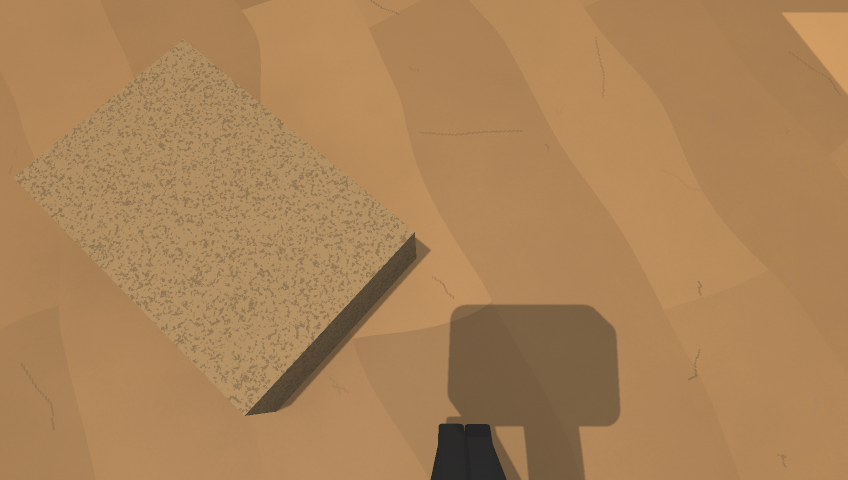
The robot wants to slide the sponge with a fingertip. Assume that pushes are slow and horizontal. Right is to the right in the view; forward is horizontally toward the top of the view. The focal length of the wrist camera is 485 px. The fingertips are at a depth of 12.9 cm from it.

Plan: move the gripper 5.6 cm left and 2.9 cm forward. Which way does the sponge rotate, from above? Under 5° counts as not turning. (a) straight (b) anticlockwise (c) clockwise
c
